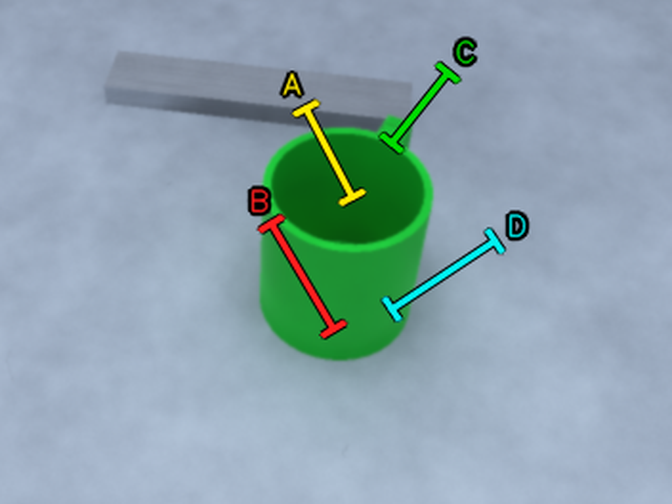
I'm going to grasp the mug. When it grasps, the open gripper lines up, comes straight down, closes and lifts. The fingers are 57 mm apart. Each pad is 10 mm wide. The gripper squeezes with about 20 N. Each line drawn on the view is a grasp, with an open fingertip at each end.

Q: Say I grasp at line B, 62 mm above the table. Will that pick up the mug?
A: No.
